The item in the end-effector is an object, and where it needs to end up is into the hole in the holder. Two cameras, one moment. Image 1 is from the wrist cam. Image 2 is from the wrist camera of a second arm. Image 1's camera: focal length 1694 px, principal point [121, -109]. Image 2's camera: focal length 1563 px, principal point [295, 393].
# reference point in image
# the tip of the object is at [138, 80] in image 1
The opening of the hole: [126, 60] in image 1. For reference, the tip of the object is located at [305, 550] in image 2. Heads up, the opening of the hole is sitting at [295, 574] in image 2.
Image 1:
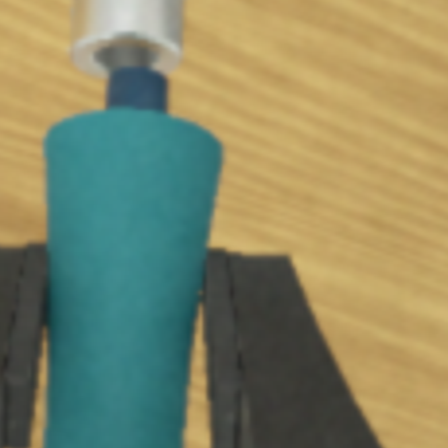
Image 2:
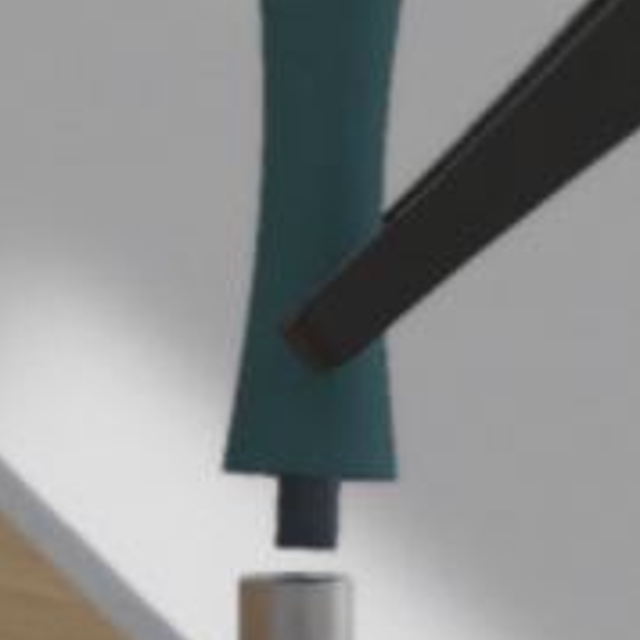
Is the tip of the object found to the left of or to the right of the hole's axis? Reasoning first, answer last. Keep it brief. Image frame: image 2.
Tip at [305, 550], hole at [295, 574]
Gap along the axis ≈ 2.2 mm
Pushed straight in, it lands at [305, 575]
Its miss has a component of 10.5 px to the right
Scale that way ≈ 11.05 px/mm
Offset = 10.5 / 11.05 = 1.0 mm
Final answer: Right
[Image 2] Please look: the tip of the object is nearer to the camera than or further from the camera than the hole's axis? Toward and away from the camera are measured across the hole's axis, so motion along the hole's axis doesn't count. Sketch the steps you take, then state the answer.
Image 2: tip at [305, 550], hole at [295, 574]
Image 1: tip at [138, 80], hole at [126, 60]
Let g be the gap along the axis, d the offset away from image 2's camera, and s the offset to the right in image 2
s ≈ 1.0 mm
In image 2 it looks 2.2 mm out along the axis: 1.0 g + 0.07 d = 2.2
In image 1 it looks 1.2 mm across the axis (right is positive): -0.99 d + 0.17 s = 1.2
Solving: g = 2.3 mm, d = -1.0 mm
Final answer: Nearer
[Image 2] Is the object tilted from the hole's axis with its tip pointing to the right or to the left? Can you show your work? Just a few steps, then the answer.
Tip at [305, 550]
30 mm back along its center line: [320, 223]
If it were straight, that would be at [305, 220]
The difference has a component of 14.9 px to the right
At about 10.92 px/mm, that's 14.9 / 10.92 = 1.4 mm
Its tail end leans asin(1.4 / 30) = 3° that way, so its tip points to the left
Final answer: Left
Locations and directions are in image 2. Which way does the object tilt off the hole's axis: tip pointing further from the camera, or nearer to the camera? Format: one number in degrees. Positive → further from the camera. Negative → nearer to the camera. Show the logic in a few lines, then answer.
If it were straight, the object would be seen about 87° from end-on
It's seen about 90° from end-on
Its tail end leans 90 - 87 = 3° further from the camera, so its tip points nearer to the camera
Final answer: -3
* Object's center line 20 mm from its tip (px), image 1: [123, 293]
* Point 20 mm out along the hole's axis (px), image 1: [119, 274]
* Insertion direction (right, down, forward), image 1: [0.03, -0.87, 0.49]
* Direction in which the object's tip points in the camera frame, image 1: [0.07, -0.84, 0.54]
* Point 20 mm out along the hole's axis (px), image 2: [295, 355]
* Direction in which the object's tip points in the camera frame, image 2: [-0.05, 0.99, -0.09]
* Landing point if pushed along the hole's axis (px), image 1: [139, 57]
